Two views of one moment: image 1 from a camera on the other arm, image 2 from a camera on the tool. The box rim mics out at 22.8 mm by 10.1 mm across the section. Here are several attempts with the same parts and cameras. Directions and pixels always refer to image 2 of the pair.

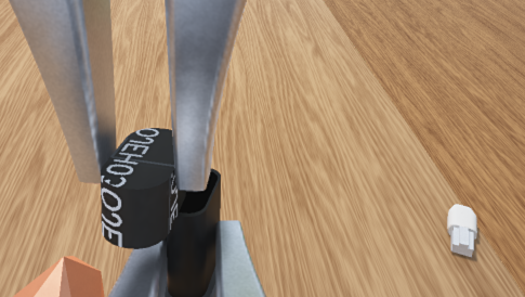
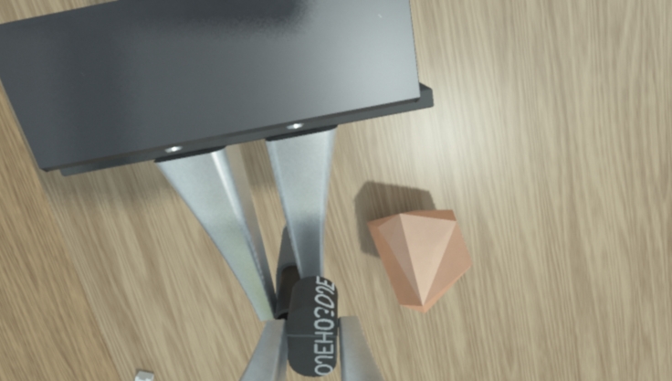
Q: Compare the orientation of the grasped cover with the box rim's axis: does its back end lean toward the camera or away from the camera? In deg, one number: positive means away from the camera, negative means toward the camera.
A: 0.0
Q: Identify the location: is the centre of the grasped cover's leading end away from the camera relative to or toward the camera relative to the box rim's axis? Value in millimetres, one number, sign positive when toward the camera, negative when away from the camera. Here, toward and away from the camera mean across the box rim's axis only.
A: 11.8
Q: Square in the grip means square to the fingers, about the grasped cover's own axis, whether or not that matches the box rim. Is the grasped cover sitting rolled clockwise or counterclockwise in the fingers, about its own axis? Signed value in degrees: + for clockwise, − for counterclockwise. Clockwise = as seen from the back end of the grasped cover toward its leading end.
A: 2.9
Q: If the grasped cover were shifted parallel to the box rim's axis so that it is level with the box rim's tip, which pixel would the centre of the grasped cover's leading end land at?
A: (315, 308)
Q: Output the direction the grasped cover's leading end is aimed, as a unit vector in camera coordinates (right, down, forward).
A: [0.02, -0.39, 0.92]

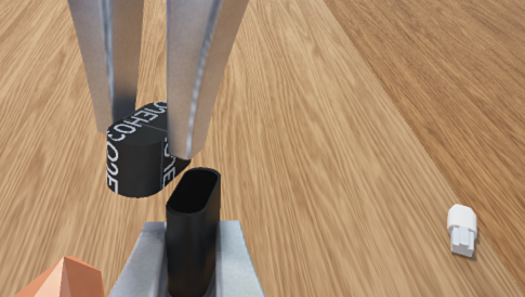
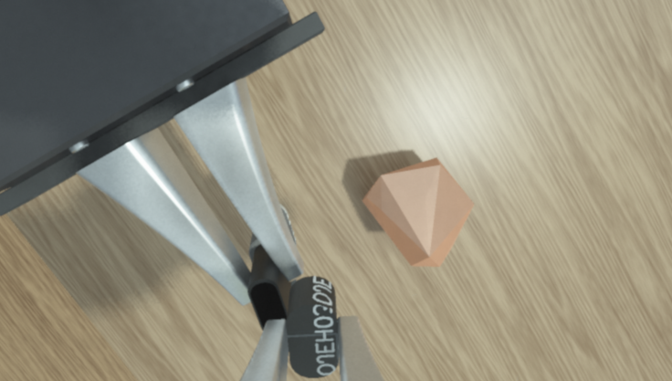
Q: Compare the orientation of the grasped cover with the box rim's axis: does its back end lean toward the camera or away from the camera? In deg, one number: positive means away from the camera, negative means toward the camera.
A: 1.1
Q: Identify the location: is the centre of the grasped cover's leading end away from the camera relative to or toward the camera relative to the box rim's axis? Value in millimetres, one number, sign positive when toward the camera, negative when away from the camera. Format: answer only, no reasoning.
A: -1.1
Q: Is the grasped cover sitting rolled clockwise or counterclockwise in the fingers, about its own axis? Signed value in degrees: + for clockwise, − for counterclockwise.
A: 0.0
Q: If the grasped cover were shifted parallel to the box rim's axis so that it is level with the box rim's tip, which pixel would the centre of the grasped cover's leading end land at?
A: (313, 309)
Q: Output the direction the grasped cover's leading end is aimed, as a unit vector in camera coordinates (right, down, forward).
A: [-0.03, -0.35, 0.94]

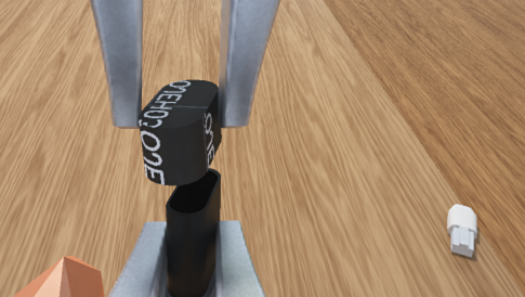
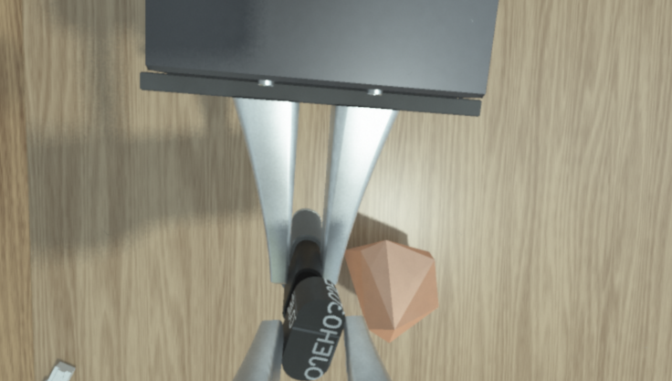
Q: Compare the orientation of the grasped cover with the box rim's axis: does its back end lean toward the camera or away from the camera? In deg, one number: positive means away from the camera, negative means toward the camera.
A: -1.3
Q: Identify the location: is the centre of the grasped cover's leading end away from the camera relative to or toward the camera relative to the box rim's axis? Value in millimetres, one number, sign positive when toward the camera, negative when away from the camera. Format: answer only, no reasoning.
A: -0.8
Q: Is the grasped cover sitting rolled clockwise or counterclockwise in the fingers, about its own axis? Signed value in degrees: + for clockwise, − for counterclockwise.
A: 20.9
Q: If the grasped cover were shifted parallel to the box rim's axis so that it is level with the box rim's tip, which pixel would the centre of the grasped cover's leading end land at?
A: (308, 298)
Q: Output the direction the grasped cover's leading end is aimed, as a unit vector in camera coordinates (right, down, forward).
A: [-0.15, -0.23, 0.96]
